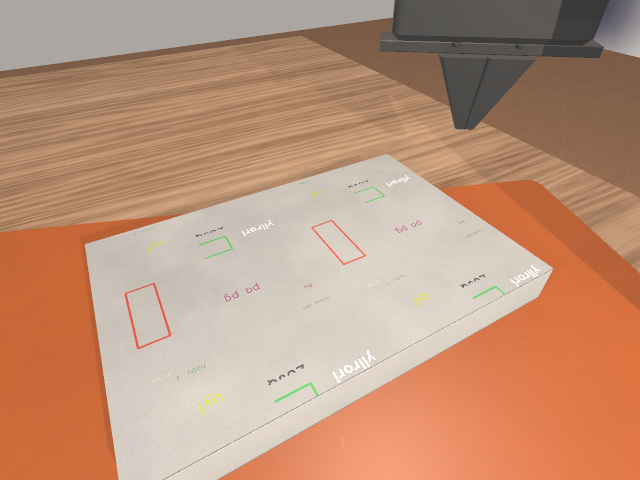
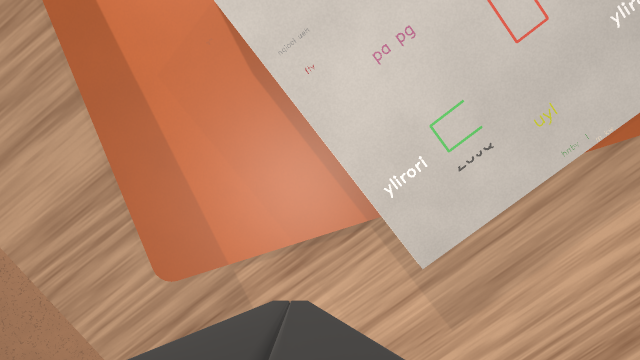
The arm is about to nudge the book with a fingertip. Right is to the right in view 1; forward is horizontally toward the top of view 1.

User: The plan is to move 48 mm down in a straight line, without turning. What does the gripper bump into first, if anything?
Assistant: The table
